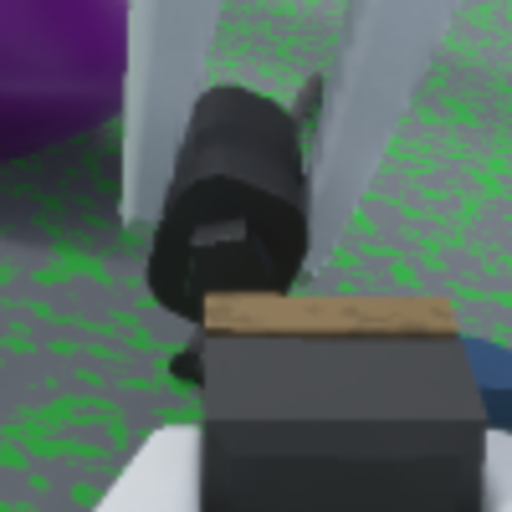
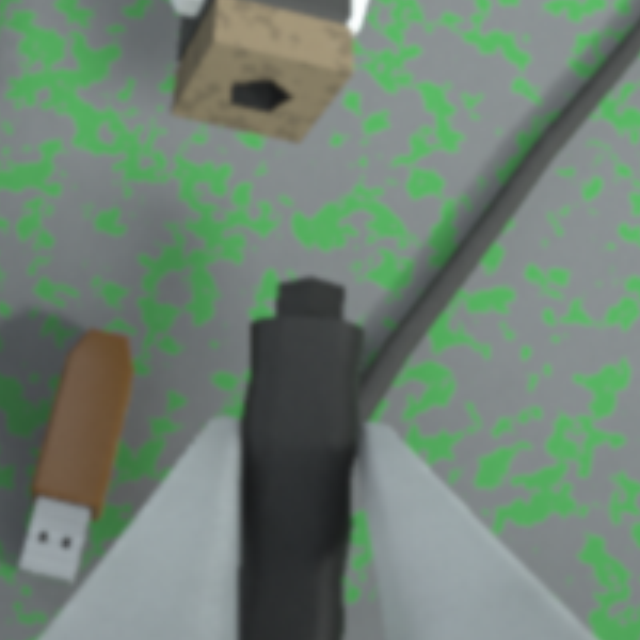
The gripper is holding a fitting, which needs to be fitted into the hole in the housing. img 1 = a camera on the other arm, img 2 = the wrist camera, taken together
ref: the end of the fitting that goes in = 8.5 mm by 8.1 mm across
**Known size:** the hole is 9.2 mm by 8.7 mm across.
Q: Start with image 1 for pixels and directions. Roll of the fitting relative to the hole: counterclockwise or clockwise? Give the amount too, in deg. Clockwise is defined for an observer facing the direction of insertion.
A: 23° counterclockwise
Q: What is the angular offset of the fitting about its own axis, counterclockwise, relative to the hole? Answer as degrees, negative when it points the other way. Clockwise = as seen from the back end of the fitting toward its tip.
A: 23
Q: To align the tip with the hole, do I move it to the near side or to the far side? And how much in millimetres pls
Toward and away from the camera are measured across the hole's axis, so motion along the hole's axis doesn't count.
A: 2.3 mm to the far side
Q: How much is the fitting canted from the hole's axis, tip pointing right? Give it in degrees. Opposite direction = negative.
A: -1
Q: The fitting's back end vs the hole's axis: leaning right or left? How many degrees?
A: 1° right
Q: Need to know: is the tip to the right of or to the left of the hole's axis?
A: left
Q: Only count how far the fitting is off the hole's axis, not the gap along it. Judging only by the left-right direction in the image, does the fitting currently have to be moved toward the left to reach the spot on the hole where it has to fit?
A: No
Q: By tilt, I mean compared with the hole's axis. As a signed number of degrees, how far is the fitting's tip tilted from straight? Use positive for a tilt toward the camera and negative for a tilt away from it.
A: +4°
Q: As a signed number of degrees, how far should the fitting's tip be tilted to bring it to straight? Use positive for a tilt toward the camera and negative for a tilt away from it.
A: -4°
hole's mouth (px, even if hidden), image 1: [322, 407]
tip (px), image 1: [227, 274]
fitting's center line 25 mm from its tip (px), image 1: [230, 212]
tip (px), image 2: [311, 287]
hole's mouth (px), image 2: [259, 95]
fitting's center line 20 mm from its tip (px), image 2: [299, 440]
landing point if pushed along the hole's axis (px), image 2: [316, 101]
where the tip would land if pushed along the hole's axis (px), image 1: [227, 389]
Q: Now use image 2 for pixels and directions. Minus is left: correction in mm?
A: -7.9 mm
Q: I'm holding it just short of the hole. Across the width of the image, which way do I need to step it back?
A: To the left.
